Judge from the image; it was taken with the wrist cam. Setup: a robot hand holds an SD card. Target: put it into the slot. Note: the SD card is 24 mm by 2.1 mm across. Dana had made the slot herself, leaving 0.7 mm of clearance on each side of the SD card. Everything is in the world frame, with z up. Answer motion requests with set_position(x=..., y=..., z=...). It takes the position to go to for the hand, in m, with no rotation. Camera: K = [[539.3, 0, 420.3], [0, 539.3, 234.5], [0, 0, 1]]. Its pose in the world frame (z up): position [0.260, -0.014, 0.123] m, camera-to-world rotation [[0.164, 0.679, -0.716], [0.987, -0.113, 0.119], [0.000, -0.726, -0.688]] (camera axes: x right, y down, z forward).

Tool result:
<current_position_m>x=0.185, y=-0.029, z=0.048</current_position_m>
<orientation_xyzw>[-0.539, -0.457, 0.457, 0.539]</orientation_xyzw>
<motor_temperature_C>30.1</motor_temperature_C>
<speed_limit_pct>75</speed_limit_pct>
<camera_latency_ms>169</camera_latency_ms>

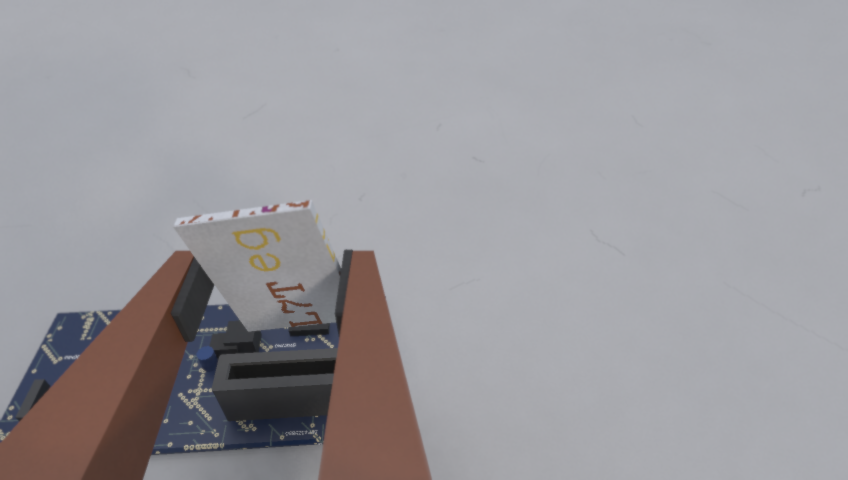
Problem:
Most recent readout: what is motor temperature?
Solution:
30.1 C
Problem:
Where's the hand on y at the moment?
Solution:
-0.029 m
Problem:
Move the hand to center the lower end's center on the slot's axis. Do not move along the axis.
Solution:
set_position(x=0.184, y=-0.036, z=0.048)
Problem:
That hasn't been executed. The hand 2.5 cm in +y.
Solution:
set_position(x=0.185, y=-0.004, z=0.048)
